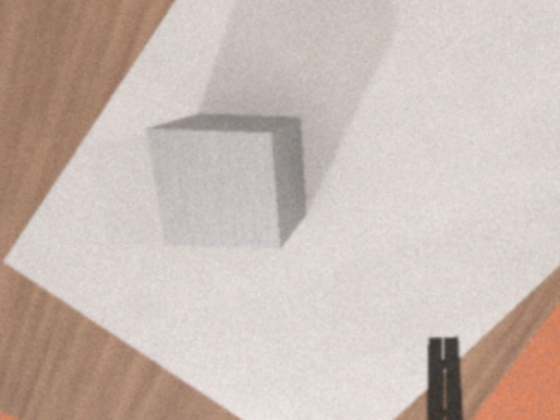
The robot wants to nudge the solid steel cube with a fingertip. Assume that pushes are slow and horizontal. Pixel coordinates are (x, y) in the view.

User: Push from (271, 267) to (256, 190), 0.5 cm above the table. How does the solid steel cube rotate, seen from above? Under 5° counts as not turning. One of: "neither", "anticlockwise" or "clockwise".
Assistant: neither
